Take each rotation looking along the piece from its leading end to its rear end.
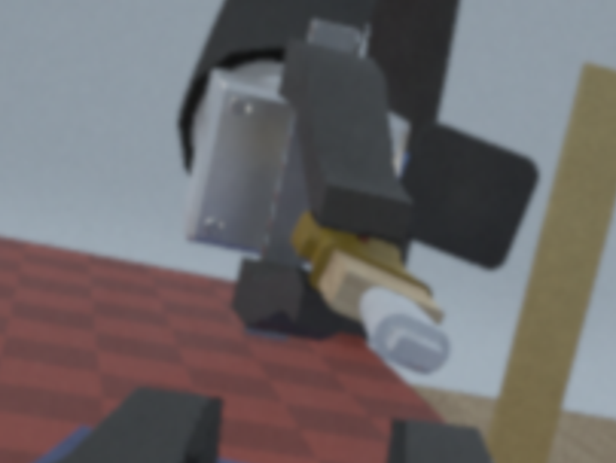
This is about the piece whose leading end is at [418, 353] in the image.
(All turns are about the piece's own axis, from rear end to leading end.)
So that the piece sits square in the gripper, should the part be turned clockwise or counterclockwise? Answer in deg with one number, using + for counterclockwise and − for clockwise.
+12
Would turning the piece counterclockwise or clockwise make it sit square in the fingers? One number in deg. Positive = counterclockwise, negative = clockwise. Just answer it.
+12
